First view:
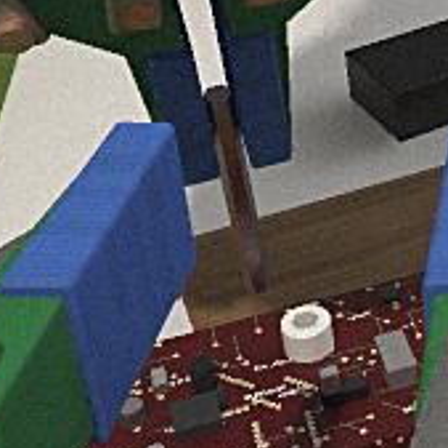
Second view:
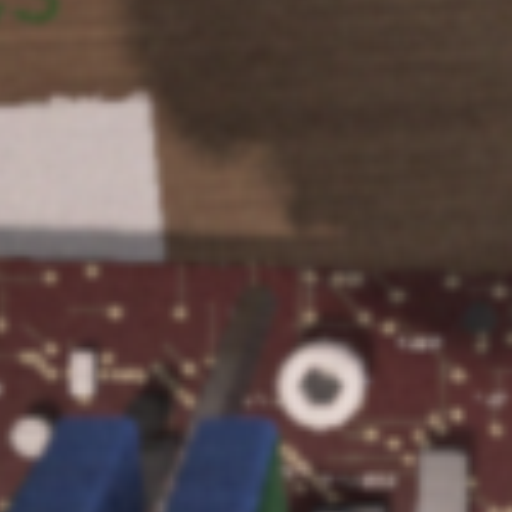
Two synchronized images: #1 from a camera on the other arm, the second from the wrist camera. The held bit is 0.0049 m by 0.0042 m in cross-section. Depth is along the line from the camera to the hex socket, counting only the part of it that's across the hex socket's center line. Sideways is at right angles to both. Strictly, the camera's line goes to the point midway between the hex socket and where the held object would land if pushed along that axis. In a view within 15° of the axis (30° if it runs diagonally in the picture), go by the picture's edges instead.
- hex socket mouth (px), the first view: (305, 320)
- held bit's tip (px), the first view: (258, 284)
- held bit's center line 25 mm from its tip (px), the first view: (243, 214)
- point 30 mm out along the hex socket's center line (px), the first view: (283, 196)
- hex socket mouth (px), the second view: (320, 386)
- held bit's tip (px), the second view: (257, 300)
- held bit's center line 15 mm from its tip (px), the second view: (237, 356)
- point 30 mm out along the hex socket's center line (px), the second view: (293, 420)
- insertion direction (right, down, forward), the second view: [-0.09, -0.13, 0.99]
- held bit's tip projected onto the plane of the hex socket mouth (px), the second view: (261, 298)
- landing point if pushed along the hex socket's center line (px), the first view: (261, 298)

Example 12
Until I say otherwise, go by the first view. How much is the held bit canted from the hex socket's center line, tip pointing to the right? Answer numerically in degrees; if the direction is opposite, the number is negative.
0

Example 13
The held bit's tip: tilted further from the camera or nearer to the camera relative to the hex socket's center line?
further

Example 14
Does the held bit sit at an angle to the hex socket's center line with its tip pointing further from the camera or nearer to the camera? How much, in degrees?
20° further

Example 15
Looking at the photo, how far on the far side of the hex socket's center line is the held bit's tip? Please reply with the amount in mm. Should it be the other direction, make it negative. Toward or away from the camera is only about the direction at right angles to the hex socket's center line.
+10

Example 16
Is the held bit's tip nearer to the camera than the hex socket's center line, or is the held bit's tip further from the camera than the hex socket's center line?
further

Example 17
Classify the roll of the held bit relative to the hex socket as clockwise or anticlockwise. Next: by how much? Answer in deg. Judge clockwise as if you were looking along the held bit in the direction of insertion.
Can't tell exactly from this view: probably between 9° clockwise and 21° anticlockwise. A closer look or another angle would help.

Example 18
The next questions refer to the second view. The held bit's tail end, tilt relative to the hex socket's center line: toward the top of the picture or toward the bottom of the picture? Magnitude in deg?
20° down

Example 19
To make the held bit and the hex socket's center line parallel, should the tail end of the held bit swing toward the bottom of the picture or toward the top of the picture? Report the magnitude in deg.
20° up
